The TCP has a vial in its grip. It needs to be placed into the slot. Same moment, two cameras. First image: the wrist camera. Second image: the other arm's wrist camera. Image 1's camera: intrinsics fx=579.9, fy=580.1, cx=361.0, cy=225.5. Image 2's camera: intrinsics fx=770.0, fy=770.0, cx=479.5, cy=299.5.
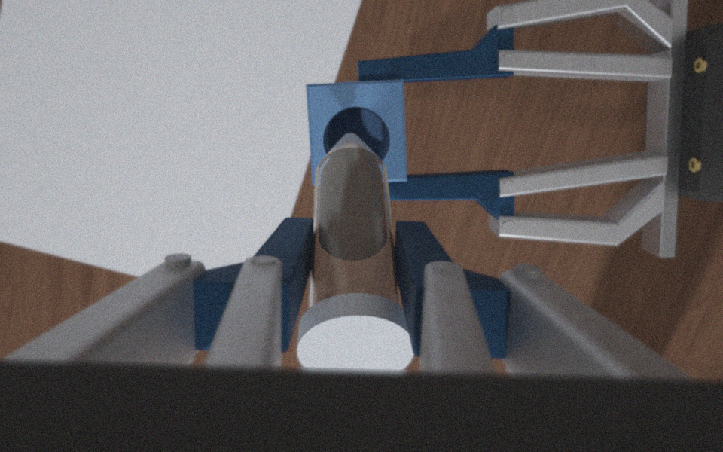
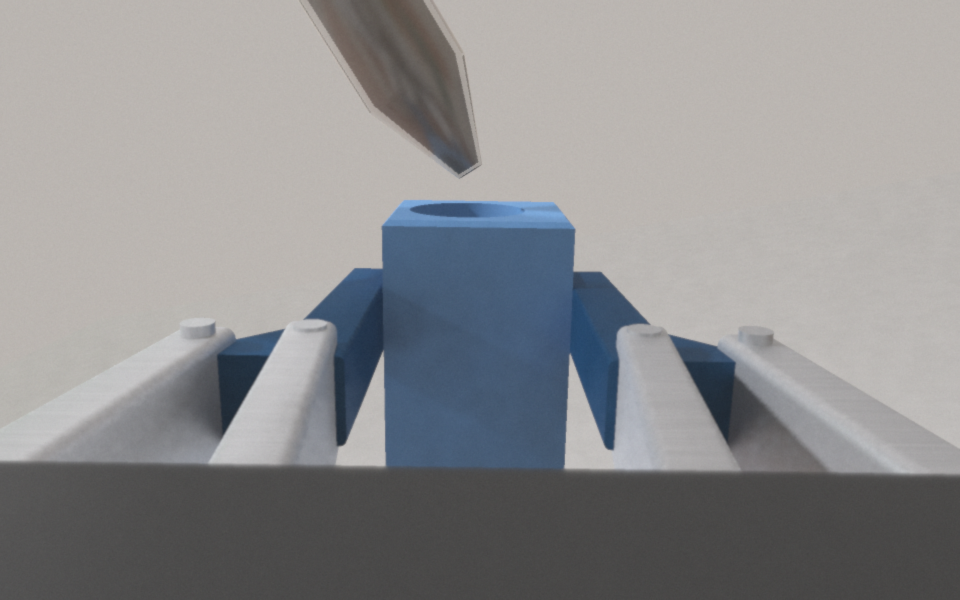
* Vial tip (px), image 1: [350, 139]
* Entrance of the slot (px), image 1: [356, 140]
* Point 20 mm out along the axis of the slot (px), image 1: [357, 142]
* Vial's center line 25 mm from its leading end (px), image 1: [351, 187]
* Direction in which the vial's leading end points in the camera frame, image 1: [-0.03, -0.68, 0.73]
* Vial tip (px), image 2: [470, 171]
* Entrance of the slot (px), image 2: [467, 209]
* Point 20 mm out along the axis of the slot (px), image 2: [468, 106]
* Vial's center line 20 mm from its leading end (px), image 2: [416, 83]
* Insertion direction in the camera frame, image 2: [-0.02, 0.97, 0.24]
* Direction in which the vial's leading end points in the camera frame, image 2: [0.53, 0.83, 0.19]
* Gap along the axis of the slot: 7 mm
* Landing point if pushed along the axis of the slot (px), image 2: [470, 208]
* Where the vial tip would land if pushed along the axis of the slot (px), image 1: [350, 139]
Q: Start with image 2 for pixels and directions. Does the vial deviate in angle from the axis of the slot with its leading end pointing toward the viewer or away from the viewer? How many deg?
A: 1 degree toward
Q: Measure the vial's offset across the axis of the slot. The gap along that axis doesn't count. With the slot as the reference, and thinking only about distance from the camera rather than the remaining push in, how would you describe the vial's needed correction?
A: Closer to the camera
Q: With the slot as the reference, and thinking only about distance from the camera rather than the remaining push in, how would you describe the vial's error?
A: Further from the camera than the target
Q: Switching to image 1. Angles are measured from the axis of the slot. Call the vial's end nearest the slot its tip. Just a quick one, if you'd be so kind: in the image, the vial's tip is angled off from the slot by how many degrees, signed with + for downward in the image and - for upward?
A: -33°
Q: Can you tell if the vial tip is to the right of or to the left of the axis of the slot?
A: Left
